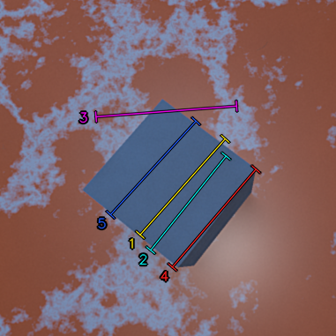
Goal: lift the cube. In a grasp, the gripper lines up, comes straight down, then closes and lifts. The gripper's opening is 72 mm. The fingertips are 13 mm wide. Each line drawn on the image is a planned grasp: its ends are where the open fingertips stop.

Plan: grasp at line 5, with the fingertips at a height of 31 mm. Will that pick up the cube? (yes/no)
yes
